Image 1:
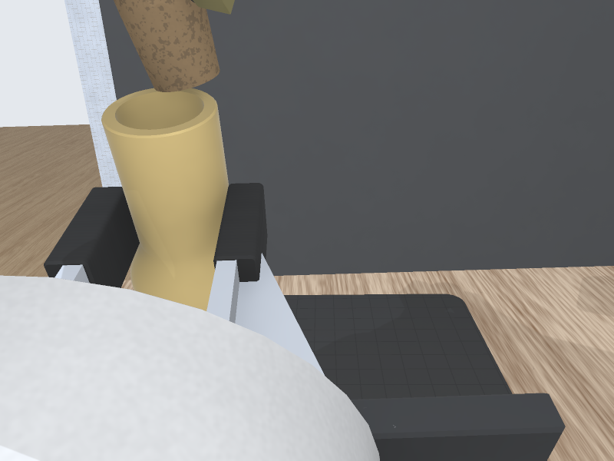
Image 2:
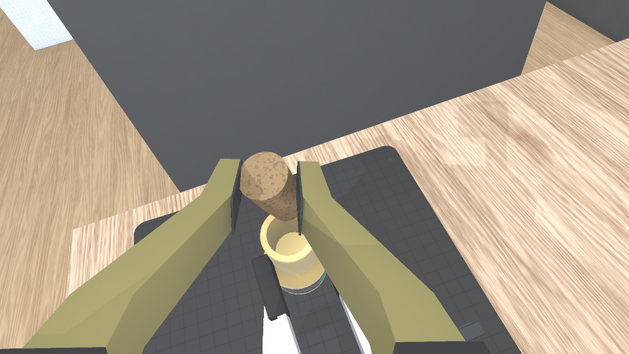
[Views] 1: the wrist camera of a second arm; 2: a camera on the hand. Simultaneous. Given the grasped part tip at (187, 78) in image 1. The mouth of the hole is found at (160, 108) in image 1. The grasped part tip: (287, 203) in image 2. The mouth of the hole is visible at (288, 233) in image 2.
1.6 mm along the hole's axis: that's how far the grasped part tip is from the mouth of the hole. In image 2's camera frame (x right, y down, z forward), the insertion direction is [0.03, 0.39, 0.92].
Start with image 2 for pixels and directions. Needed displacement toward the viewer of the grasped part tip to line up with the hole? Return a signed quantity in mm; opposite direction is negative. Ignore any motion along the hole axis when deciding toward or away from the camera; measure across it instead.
13

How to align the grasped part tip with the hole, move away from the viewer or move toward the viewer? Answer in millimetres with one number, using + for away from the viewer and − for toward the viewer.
-13

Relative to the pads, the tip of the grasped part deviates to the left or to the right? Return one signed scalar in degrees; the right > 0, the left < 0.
18

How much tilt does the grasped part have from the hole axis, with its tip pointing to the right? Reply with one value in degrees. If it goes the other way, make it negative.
10
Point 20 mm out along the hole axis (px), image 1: (138, 11)
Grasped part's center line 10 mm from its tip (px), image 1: (172, 35)
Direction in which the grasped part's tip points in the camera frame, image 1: [0.18, 0.79, 0.59]
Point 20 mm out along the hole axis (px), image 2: (283, 220)
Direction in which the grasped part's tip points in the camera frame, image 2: [0.21, 0.38, 0.90]
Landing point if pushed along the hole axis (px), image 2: (287, 205)
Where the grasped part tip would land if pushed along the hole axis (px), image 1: (188, 85)

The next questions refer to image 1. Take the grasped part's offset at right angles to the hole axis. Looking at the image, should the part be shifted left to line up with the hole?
Yes

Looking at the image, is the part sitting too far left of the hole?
No

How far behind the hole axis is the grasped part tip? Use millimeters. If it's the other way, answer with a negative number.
11

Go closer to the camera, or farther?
Closer.
